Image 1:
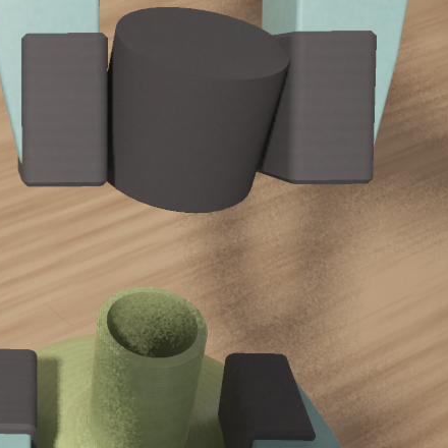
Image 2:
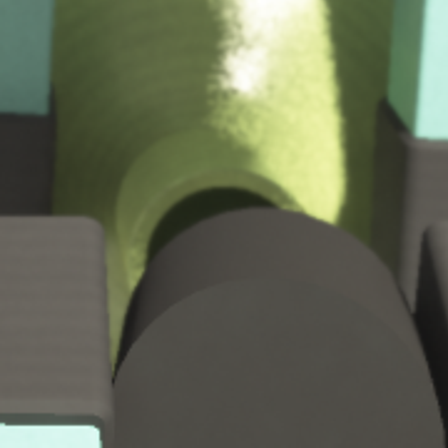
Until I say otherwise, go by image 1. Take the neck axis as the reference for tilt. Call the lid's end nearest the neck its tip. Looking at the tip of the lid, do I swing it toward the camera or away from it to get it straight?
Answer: Away

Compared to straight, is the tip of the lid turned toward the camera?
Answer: Yes

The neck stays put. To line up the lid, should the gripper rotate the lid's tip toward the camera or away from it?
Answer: Rotate the tip 5° away from the camera.

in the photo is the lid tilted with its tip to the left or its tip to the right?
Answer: left

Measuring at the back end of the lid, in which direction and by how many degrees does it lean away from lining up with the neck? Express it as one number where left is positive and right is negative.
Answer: -5°

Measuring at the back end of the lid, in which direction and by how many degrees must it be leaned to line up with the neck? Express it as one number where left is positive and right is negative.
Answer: +5°
